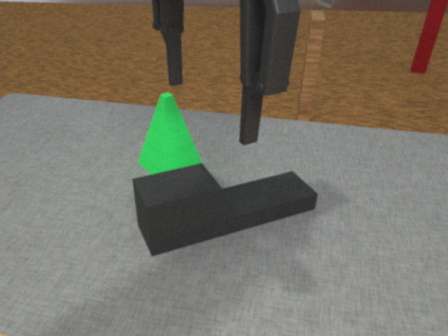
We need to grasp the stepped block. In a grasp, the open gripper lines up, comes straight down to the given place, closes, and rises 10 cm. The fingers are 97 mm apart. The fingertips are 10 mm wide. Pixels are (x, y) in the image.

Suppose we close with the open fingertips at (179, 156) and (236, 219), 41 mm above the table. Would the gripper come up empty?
No.
